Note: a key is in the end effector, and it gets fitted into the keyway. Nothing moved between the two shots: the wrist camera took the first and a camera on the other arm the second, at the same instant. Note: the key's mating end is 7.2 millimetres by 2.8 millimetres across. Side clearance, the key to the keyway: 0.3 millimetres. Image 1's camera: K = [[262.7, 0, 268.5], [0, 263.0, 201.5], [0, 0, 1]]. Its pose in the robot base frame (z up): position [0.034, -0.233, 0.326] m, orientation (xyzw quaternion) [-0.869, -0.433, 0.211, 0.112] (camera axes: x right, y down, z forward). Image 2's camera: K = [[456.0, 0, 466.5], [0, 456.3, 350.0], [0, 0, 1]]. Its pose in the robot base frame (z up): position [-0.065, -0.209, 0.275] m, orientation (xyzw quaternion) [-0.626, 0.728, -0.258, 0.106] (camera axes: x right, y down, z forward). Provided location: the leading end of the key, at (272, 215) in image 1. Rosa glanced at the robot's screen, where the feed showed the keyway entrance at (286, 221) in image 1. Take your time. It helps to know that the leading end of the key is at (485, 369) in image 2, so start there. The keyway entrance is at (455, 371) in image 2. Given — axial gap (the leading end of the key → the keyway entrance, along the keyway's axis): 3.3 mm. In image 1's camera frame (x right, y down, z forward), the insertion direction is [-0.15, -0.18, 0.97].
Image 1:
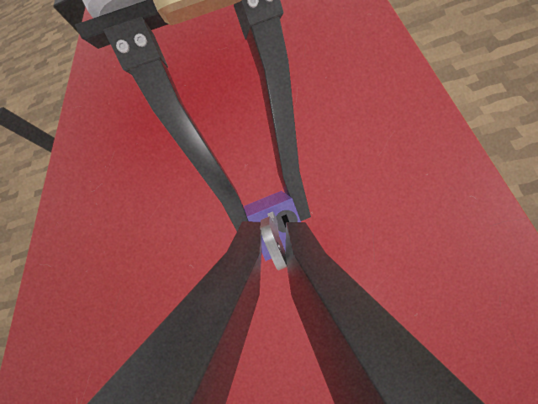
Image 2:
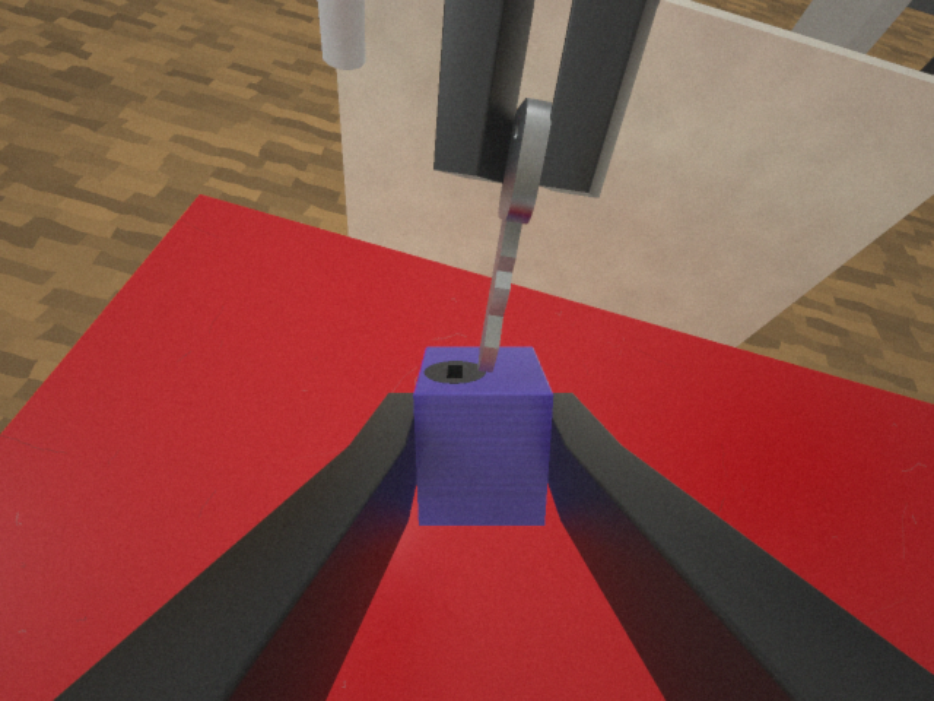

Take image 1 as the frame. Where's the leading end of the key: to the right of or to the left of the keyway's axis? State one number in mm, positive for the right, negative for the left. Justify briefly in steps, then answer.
Tip at (272, 215), keyway at (286, 221)
Gap along the axis ≈ 3.3 mm
Pushed straight in, it lands at (271, 213)
Its miss has a component of 14.8 px to the left
Scale that way ≈ 1.78 px/mm
Offset = 14.8 / 1.78 = 8.3 mm
Answer: -8.3
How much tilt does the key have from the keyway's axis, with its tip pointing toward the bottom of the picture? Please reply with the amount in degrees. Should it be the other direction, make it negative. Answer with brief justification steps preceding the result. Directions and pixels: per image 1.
Tip at (272, 215)
30 mm back along its center line: (273, 235)
If it were straight, that would be at (283, 231)
The difference has a component of 4.0 px toward the bottom of the picture
At about 2.26 px/mm, that's 4.0 / 2.26 = 1.8 mm
Its back end leans asin(1.8 / 30) = 3° that way, so its tip points toward the top of the picture
Answer: -3
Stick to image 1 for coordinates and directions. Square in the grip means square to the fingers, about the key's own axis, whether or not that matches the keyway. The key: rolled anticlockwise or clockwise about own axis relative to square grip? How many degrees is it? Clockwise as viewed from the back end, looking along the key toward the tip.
24° anticlockwise
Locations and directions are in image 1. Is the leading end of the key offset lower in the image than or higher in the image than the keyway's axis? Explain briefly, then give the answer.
Tip at (272, 215), keyway at (286, 221)
Gap along the axis ≈ 3.3 mm
Pushed straight in, it lands at (271, 213)
Its miss has a component of 8.1 px toward the top of the picture
Scale that way ≈ 1.76 px/mm
Offset = 8.1 / 1.76 = 4.6 mm
Answer: Higher
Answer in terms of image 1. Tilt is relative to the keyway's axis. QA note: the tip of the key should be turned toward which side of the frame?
Left
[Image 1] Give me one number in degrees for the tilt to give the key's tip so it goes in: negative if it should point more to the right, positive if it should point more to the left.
+8°
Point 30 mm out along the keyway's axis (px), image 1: (300, 238)
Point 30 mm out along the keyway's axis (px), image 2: (453, 226)
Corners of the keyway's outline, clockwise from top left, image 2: (448, 365), (462, 365), (462, 378), (446, 378)
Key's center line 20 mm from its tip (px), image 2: (503, 268)
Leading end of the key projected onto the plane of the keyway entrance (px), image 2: (484, 385)
